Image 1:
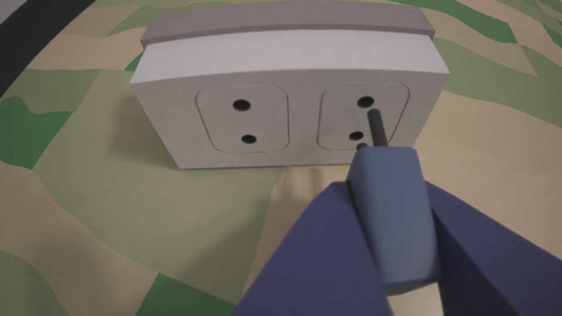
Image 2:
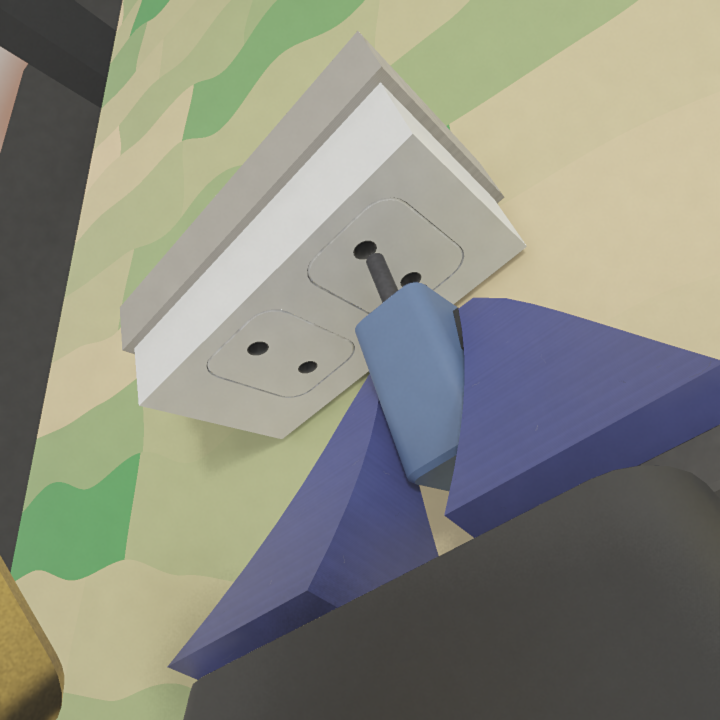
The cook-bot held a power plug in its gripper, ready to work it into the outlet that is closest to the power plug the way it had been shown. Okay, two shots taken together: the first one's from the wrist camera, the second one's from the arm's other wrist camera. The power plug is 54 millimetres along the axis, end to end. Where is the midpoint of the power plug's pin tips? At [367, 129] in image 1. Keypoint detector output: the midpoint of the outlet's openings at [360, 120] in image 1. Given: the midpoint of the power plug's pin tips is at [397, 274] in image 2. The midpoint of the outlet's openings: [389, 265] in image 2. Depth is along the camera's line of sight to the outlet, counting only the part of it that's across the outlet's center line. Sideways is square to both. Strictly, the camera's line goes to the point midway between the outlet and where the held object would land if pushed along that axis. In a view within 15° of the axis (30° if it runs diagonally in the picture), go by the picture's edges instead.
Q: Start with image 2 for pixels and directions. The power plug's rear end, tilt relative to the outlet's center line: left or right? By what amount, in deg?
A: 1 deg left
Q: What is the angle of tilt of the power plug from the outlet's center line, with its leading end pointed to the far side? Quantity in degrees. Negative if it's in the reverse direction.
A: -1
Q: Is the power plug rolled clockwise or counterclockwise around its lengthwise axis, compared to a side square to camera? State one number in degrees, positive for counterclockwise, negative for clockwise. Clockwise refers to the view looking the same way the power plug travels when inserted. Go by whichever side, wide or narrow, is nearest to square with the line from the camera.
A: 22
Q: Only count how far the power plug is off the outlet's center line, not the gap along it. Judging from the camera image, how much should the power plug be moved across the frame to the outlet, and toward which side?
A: 1.1 mm toward the left
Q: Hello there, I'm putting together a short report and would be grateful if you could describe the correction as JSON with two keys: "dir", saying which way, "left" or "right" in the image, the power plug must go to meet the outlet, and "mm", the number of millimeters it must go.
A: {"dir": "left", "mm": 1.1}
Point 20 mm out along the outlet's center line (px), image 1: [370, 168]
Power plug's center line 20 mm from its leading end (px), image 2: [425, 336]
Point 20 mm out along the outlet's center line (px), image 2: [416, 324]
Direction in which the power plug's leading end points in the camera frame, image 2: [-0.28, -0.79, 0.55]
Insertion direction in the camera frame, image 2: [-0.29, -0.77, 0.56]
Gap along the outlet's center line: 4.7 mm
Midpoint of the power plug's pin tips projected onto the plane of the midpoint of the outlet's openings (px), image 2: [391, 261]
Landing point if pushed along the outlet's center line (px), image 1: [364, 119]
